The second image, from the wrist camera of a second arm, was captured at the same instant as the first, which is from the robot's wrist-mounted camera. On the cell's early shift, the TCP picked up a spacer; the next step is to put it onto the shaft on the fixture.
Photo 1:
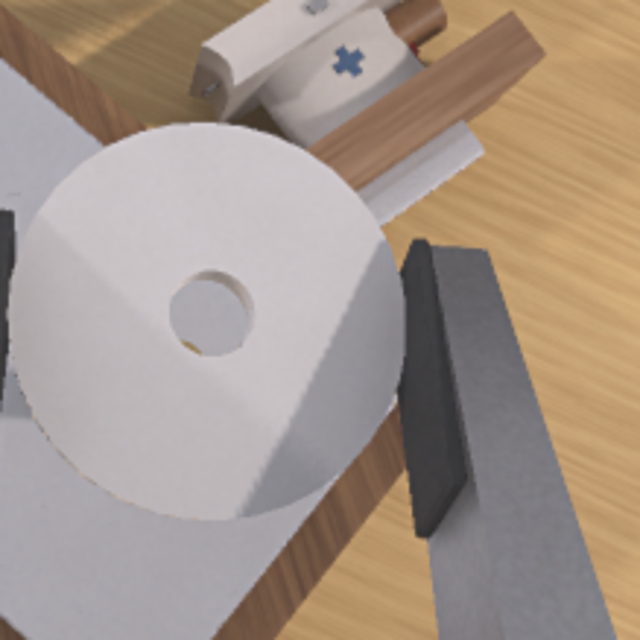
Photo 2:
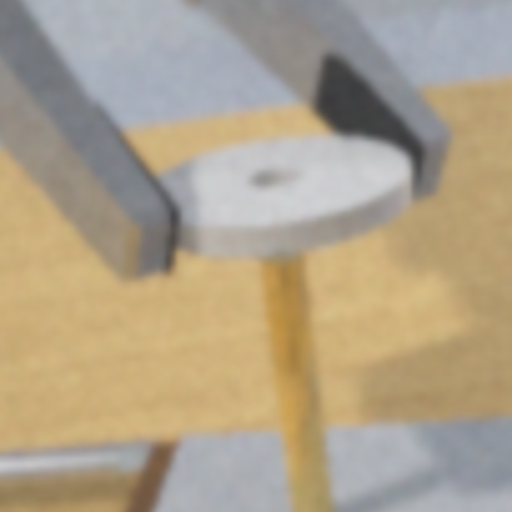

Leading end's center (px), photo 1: [205, 321]
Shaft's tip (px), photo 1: [175, 372]
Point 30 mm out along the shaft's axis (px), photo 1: [206, 334]
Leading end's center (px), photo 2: [278, 207]
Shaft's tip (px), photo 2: [282, 255]
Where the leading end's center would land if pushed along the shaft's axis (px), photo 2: [285, 266]
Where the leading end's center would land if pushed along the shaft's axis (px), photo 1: [196, 333]
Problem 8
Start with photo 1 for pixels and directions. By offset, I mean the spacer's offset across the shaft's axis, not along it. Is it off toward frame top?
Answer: Yes
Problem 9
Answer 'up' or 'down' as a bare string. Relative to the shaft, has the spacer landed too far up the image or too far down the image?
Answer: up
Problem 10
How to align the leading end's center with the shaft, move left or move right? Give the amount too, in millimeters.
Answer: 2.2 mm left
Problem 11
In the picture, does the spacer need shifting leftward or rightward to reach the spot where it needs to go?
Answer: It needs shifting leftward.
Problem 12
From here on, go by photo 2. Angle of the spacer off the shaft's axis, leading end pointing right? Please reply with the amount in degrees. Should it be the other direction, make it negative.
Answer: 1
